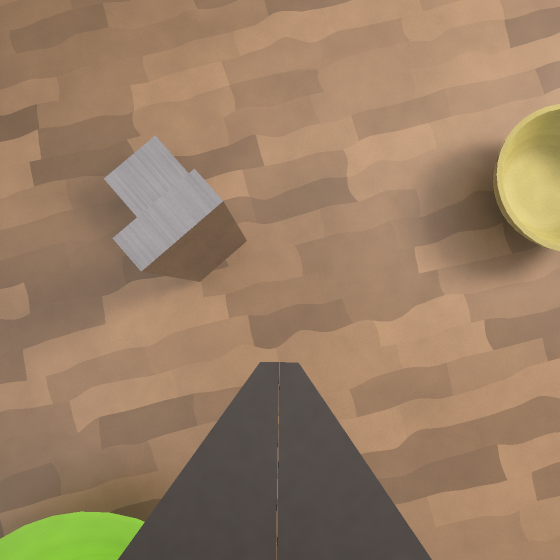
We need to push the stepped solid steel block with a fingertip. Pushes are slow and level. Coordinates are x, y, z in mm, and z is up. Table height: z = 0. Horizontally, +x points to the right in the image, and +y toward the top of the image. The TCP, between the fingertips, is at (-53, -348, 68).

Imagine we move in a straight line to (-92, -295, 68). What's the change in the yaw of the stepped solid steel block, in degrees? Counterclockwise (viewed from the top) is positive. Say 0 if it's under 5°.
0

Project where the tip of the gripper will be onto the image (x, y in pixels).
(177, 233)

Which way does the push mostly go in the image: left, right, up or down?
up
